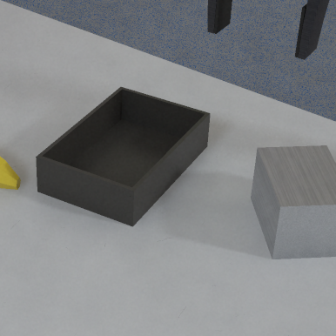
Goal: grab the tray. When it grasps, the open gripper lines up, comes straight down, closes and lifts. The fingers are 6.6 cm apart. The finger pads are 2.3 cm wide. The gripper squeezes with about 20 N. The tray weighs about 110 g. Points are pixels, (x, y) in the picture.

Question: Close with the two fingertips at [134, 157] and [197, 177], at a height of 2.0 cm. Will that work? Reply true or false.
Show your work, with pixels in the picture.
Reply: Way in: clear.
The fingers overlap it by 1.9 cm from their tips.
Width at the pads: 0.4 cm
Once gripped, the pads press on it head-on.
Weight: about 110 g
Center of mass: [126, 156], 5.0 cm horizontally from the middle of where it's gripped
The pads can hold that.
Answer: true
